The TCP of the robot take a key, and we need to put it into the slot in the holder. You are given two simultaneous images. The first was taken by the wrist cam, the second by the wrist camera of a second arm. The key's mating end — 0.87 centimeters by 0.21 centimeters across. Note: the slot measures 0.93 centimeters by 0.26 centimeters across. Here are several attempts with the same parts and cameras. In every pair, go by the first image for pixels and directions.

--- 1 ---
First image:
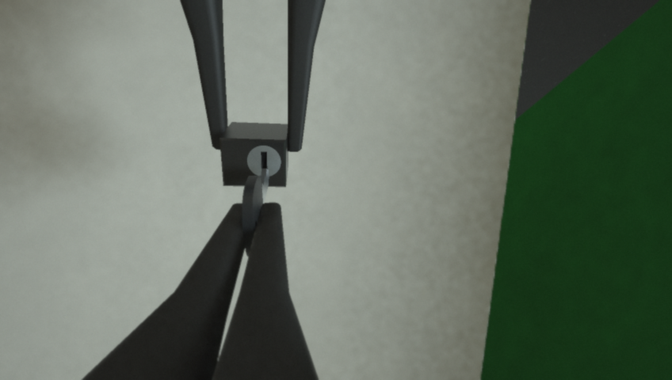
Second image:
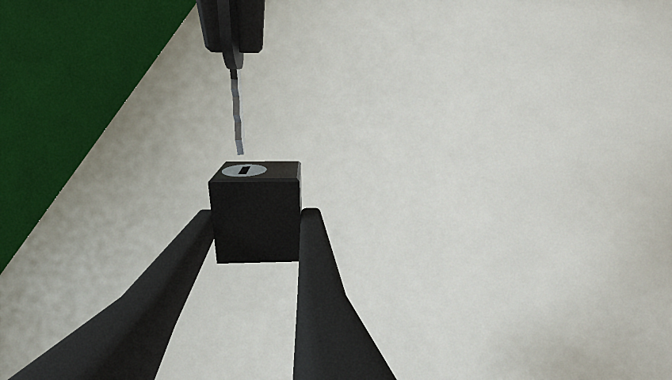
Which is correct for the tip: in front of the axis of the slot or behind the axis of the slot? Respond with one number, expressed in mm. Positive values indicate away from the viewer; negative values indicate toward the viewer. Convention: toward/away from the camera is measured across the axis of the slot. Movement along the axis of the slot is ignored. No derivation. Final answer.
3

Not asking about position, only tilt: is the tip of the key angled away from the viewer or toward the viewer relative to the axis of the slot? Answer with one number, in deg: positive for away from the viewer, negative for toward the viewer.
0

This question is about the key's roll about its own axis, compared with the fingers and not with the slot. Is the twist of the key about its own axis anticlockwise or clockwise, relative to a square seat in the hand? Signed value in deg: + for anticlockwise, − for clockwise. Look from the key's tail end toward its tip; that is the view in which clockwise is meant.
0
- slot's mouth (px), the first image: [264, 161]
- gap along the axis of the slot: 5 mm

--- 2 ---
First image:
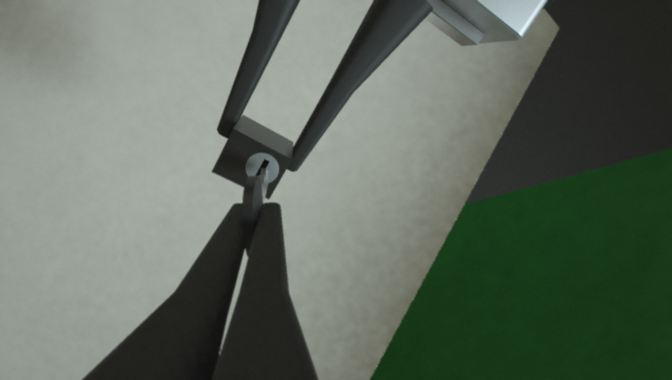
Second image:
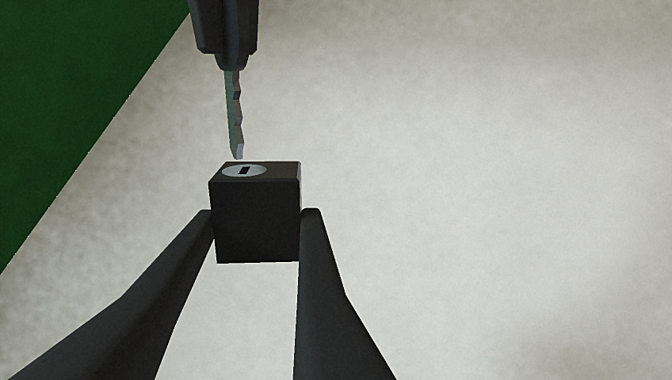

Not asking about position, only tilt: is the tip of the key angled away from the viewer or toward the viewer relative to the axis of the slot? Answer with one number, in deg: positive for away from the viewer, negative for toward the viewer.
-1

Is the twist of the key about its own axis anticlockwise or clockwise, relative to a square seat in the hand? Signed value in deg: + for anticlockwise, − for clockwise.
0
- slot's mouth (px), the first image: [262, 168]
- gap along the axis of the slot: 4 mm

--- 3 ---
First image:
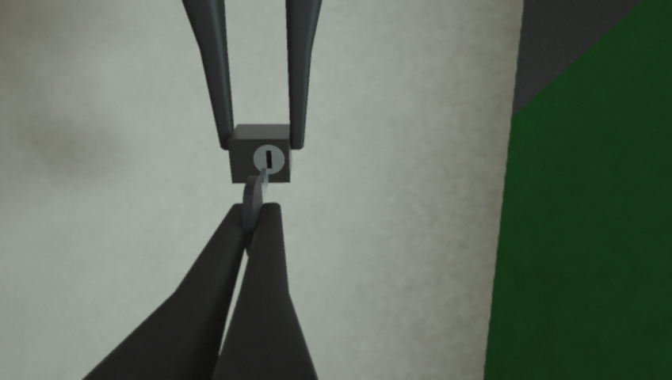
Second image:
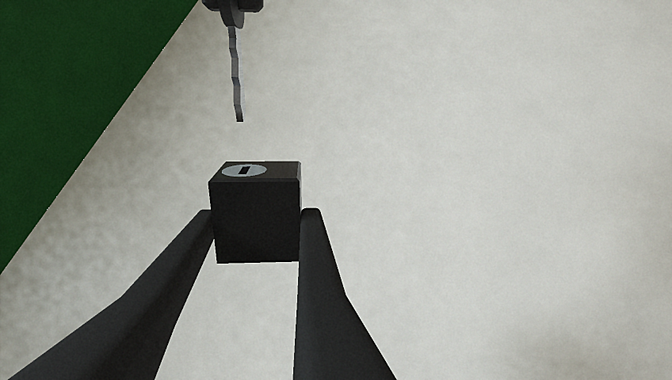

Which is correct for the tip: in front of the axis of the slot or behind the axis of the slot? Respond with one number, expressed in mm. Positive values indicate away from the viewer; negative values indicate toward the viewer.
0

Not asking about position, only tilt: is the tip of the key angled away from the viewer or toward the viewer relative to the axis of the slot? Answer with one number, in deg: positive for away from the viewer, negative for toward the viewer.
0

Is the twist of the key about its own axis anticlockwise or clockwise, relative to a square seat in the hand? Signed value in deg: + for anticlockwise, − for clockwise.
0
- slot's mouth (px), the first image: [269, 159]
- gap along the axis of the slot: 16 mm

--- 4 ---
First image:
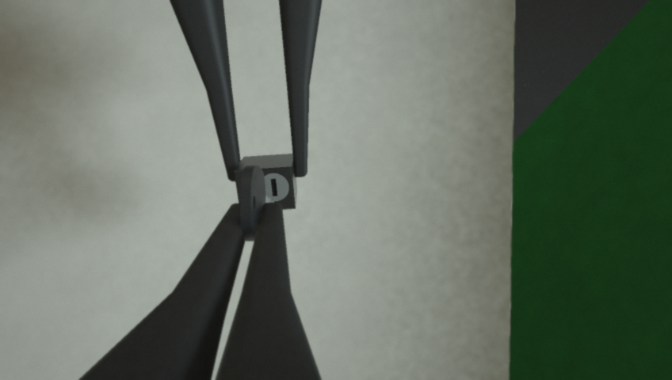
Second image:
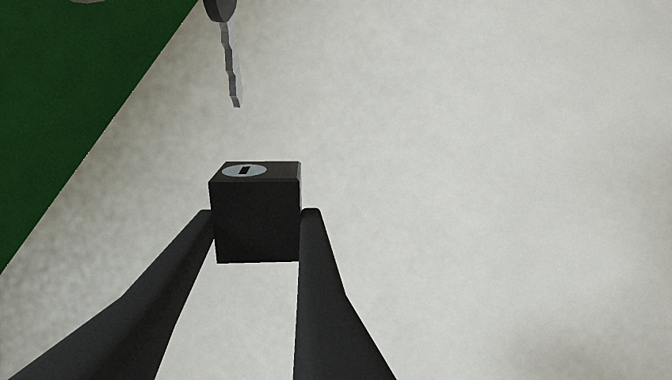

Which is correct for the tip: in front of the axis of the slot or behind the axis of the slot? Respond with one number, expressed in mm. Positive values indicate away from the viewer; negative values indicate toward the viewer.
3

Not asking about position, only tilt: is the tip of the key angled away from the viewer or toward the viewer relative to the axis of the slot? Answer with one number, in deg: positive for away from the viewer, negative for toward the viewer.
23

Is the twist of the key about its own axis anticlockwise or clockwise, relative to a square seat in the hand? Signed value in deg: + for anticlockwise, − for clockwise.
-1
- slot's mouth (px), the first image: [274, 187]
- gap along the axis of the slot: 21 mm

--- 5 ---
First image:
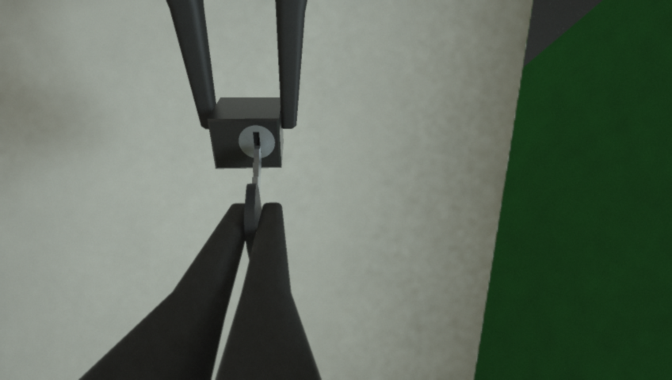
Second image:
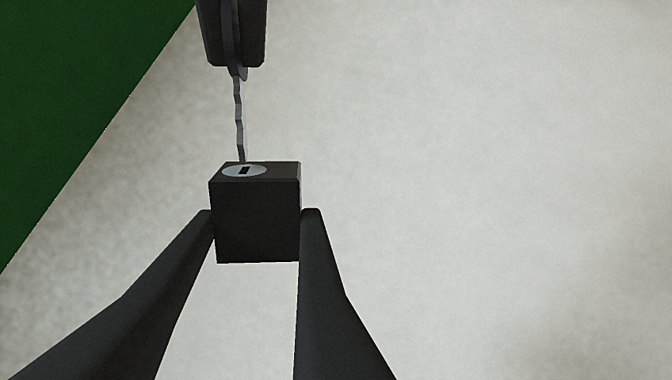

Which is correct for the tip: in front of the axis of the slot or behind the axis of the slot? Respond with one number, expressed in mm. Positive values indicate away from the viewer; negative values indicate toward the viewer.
1

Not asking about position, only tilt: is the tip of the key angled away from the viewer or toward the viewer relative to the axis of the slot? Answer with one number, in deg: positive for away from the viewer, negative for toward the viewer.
-14

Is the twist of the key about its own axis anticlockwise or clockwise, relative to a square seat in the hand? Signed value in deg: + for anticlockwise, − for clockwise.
-1
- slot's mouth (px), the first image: [256, 142]
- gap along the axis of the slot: 3 mm
